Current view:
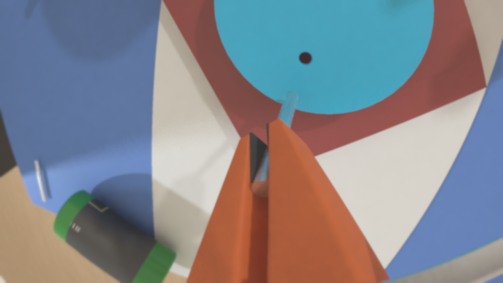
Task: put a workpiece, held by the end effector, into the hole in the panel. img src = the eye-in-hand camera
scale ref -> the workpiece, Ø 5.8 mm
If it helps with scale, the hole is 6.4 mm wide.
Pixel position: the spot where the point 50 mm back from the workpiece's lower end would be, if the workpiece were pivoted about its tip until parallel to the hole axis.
(279, 143)
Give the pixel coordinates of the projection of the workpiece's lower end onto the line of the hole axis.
(304, 61)
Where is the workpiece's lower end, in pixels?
(292, 96)
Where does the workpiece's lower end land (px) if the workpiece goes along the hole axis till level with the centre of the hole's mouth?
(293, 91)
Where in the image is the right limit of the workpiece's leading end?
(298, 96)
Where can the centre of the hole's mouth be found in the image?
(305, 58)
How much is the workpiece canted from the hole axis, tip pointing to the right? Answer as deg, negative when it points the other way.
+2
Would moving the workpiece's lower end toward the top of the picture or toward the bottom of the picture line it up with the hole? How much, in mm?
Up, 17 mm
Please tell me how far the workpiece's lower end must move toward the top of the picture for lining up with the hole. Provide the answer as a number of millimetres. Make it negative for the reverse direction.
+17
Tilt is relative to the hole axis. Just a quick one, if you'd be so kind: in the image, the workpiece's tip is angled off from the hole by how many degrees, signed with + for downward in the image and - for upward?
-5°
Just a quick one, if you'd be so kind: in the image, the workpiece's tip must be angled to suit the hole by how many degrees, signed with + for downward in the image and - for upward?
+5°
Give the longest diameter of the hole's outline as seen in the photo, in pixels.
13 px
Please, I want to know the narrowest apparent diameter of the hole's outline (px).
13 px
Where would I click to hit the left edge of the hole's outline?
(298, 58)
